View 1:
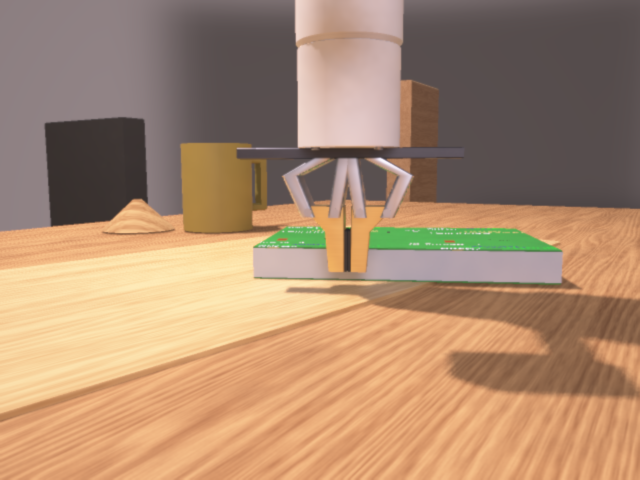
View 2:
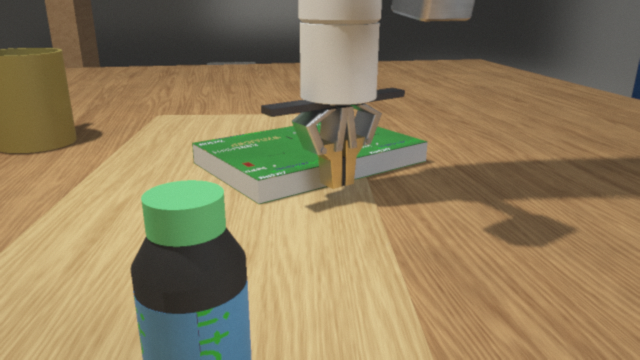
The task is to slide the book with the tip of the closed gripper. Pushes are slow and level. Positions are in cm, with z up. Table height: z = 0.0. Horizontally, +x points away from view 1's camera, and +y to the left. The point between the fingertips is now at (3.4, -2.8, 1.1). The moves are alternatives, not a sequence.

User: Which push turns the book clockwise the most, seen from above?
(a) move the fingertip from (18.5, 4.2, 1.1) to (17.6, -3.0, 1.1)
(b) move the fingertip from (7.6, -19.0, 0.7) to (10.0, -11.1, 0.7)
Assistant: (a)

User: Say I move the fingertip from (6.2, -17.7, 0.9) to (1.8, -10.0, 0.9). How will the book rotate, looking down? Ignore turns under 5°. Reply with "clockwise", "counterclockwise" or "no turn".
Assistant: clockwise

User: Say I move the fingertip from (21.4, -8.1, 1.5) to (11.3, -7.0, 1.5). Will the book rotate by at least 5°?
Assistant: No.

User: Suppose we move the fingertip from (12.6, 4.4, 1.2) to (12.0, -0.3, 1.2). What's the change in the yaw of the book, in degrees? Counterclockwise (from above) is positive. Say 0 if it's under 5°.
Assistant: 0

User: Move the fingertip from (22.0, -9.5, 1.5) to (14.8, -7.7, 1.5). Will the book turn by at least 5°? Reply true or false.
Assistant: false

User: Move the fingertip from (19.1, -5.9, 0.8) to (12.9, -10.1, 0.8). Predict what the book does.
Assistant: It slides, and turns clockwise by about 20° (seen from above).

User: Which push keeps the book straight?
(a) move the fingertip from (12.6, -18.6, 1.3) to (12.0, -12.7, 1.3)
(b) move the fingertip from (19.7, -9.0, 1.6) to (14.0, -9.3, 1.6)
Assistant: (a)

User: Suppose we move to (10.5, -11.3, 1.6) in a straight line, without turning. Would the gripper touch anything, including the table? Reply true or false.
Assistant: true

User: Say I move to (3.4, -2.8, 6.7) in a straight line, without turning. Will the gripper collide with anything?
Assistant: No.

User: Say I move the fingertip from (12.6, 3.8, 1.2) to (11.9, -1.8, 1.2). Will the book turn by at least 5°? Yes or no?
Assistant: No

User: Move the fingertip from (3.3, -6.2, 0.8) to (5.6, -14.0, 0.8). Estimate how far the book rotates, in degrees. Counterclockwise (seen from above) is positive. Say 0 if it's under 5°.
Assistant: 12

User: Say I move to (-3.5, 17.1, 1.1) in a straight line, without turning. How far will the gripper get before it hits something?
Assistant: All the way

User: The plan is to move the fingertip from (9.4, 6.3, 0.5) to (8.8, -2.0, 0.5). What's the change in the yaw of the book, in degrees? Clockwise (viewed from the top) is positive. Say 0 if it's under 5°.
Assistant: -8

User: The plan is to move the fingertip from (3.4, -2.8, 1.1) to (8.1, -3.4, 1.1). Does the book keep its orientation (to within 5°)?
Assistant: No.
